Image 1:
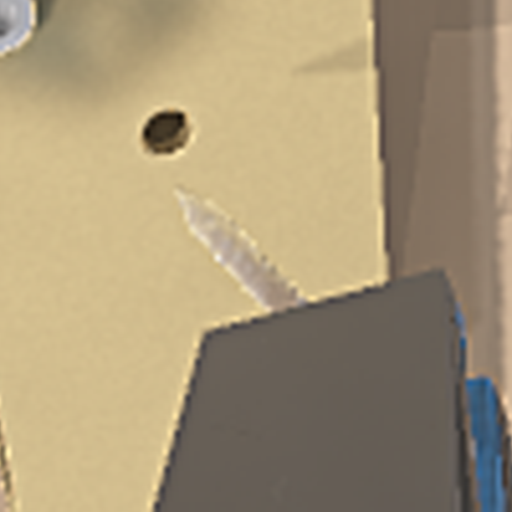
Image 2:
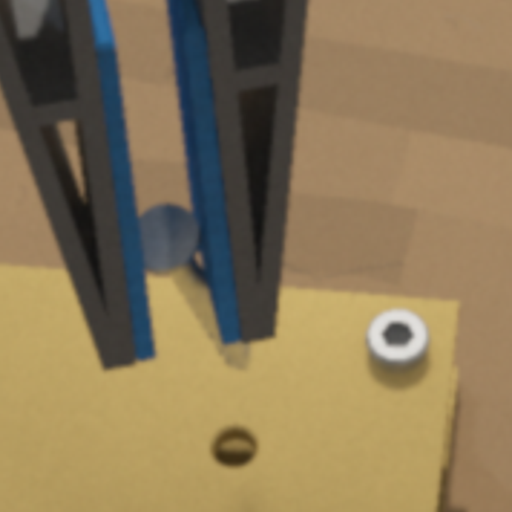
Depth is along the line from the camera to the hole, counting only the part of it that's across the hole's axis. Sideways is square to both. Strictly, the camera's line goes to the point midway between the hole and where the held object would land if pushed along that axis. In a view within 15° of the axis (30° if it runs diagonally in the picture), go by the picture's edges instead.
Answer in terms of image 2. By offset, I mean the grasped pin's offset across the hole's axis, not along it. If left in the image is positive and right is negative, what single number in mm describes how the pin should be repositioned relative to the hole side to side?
+2 mm
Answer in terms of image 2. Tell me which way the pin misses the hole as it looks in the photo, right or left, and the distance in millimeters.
Right, 2 millimeters
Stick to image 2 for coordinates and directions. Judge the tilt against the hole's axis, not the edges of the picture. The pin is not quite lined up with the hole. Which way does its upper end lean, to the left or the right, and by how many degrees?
To the left, 11°
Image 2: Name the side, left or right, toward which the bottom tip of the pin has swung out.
right
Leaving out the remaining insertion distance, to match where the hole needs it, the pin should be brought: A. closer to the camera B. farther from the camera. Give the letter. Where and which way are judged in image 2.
A
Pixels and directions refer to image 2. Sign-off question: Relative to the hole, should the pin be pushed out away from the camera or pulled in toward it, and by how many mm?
In toward the camera, 2 mm
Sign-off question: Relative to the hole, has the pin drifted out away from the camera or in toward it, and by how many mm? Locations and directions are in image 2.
Out away from the camera, 2 mm
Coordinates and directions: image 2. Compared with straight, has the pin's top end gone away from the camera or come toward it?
Toward
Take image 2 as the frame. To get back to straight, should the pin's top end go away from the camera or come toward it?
Away
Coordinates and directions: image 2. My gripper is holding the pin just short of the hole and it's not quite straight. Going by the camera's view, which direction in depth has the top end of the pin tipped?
Toward the camera
